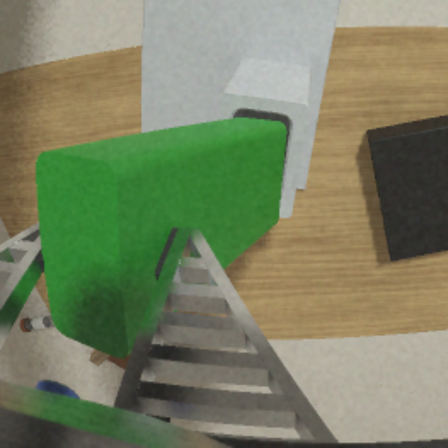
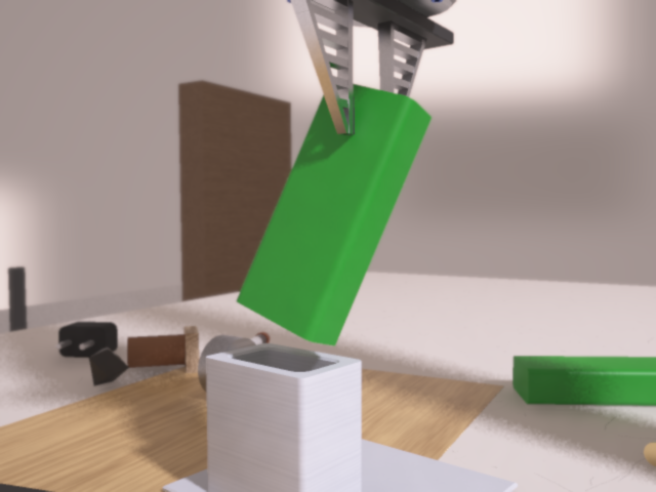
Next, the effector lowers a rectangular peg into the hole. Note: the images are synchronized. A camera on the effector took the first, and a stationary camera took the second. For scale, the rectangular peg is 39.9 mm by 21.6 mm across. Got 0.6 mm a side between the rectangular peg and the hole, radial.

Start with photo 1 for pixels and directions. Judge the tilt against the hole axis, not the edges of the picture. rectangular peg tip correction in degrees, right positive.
-19

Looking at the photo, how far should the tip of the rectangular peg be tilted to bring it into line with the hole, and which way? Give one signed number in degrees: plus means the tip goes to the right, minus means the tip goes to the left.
-19°

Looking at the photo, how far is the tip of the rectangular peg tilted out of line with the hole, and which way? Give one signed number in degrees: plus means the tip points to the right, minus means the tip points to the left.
19°

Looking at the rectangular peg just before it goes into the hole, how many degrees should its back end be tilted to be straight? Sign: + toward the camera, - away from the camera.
-15°

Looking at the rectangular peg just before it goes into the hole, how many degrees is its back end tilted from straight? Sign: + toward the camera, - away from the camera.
+15°

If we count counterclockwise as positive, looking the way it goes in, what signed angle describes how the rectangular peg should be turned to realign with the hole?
-6°

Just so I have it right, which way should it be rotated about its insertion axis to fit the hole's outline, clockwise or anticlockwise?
Clockwise

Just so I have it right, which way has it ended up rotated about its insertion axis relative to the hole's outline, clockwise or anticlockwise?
Anticlockwise

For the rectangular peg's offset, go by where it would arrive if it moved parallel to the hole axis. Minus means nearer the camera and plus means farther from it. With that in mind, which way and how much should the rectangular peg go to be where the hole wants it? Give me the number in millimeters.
+2.5 mm

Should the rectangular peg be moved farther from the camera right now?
Yes

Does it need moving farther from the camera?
Yes.
